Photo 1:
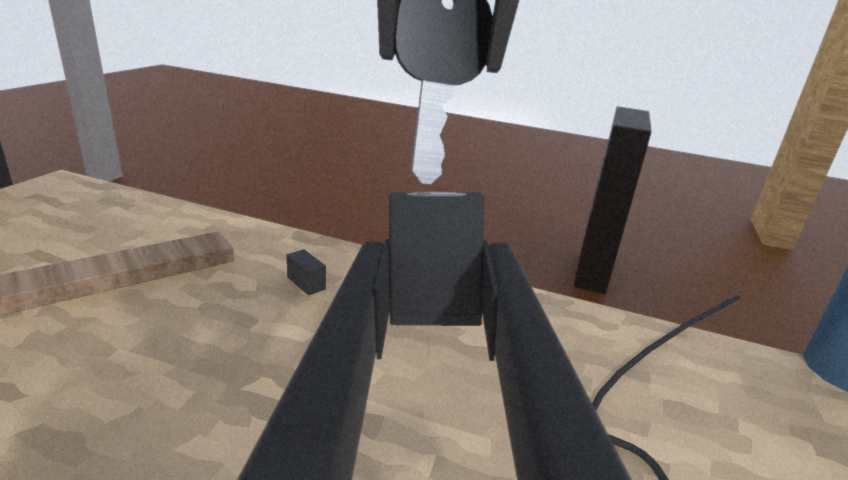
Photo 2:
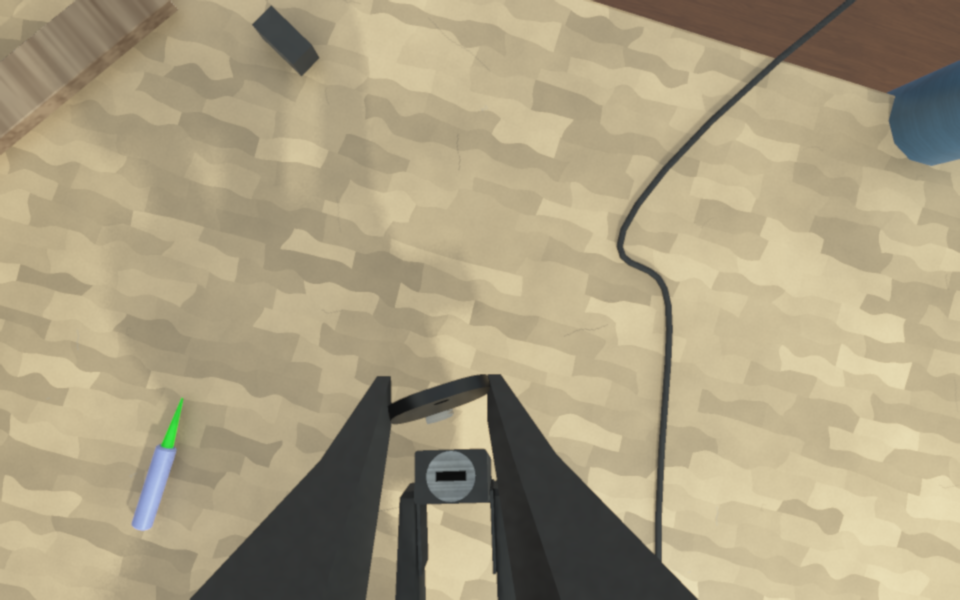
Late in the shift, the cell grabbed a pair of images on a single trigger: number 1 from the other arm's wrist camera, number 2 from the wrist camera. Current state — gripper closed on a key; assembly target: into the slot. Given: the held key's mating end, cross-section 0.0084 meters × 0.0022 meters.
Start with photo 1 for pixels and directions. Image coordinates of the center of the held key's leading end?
x=425, y=183
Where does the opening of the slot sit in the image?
x=436, y=194
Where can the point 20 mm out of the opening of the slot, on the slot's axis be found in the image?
x=437, y=107
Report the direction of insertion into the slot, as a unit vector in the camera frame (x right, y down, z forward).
[0.00, 0.99, 0.15]
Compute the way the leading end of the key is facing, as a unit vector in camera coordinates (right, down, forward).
[-0.12, 0.98, 0.17]
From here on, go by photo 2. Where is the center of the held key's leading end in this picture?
x=439, y=417
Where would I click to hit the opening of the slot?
x=450, y=476
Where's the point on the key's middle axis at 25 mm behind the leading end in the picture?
x=439, y=406
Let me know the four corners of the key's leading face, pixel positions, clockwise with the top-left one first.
x=434, y=415, x=442, y=412, x=444, y=419, x=436, y=422
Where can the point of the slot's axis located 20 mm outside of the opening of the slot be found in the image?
x=443, y=473
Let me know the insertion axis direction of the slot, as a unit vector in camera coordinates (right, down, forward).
[0.05, 0.30, 0.95]
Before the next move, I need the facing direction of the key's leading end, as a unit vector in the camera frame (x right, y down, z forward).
[-0.07, 0.28, 0.96]
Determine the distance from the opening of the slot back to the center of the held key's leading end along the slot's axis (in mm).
1.8 mm
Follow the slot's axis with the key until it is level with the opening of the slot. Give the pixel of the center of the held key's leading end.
x=440, y=418
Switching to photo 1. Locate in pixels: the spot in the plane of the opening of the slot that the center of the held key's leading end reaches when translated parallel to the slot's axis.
x=425, y=190
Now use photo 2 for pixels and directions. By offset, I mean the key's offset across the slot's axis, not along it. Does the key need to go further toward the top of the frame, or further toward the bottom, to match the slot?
Further toward the bottom
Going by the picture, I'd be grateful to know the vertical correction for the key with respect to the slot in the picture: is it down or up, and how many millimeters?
Down, 16.9 mm
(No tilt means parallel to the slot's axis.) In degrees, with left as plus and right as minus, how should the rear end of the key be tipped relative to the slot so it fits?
+7°
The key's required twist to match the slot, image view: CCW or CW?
CW
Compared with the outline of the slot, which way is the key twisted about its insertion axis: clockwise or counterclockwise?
It's twisted counterclockwise.
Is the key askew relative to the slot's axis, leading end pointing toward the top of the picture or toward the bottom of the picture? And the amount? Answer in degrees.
up, 1°
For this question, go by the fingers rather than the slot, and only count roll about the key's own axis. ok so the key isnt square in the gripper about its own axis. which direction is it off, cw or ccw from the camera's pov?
ccw
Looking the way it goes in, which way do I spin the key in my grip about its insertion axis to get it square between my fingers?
Clockwise
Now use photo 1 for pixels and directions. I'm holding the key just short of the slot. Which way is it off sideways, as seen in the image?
Left.
